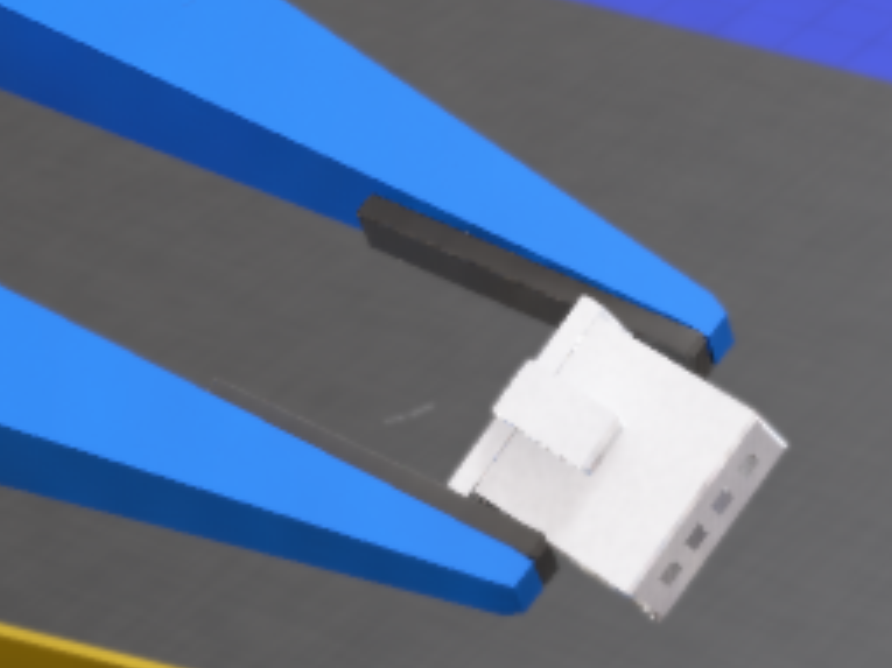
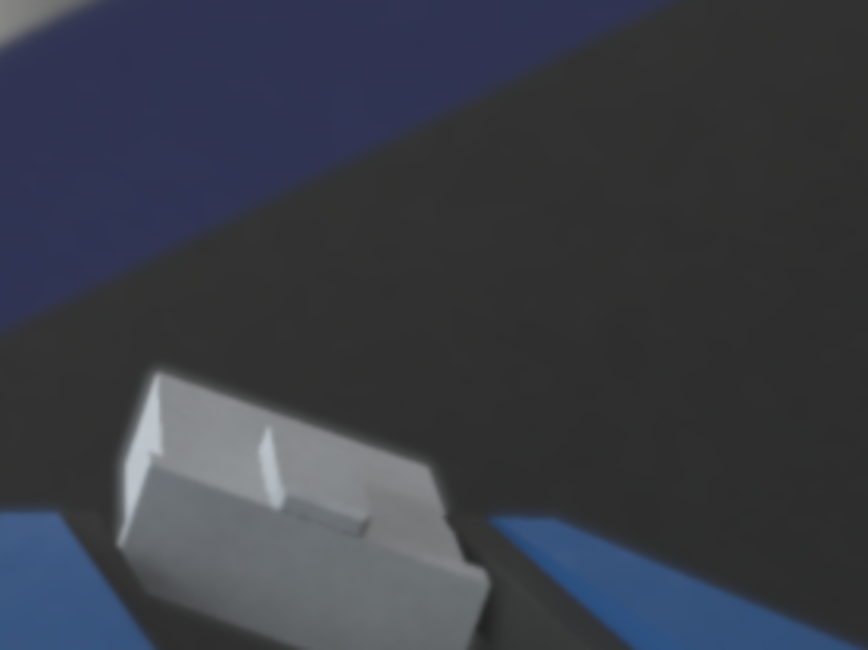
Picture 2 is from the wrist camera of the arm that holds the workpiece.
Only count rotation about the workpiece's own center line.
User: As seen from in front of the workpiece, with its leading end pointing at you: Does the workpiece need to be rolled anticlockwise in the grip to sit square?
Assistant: No
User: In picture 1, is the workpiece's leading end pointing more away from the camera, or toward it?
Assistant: Toward
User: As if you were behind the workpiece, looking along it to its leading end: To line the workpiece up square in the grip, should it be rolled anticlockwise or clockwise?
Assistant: Anticlockwise
